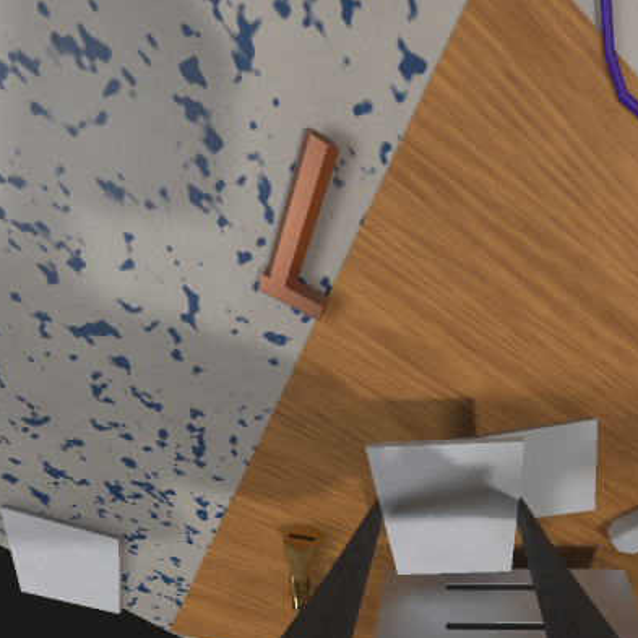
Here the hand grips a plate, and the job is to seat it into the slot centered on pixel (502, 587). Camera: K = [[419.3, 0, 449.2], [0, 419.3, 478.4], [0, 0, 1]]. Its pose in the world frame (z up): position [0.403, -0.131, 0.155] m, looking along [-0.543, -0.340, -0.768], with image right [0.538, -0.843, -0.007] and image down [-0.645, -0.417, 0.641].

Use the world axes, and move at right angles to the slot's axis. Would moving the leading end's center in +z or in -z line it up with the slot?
+z
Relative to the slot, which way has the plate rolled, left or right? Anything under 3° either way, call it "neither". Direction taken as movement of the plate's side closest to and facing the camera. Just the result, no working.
neither
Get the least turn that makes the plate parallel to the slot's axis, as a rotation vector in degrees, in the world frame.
[-3, 5, -3]
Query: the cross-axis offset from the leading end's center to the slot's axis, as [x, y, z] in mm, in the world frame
[12.7, -19.8, 1.9]
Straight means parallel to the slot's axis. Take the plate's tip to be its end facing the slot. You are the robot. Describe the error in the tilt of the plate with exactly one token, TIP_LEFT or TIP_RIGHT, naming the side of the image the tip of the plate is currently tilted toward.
TIP_RIGHT
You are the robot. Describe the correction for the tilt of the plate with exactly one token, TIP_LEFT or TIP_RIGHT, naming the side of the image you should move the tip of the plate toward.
TIP_LEFT
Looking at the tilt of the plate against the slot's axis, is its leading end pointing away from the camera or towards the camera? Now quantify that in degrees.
Away, 6°
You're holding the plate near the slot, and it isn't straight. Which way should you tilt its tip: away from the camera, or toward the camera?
toward
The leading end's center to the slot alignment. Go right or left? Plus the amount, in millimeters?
Right, 23.6 mm
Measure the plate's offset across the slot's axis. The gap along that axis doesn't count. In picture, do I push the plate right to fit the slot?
Yes
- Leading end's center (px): [454, 570]
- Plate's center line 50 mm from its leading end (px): [449, 501]
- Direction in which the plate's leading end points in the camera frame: [0.05, 0.70, 0.71]
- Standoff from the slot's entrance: 10.1 mm
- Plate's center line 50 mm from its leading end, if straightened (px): [455, 492]
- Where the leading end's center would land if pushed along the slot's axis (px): [454, 583]
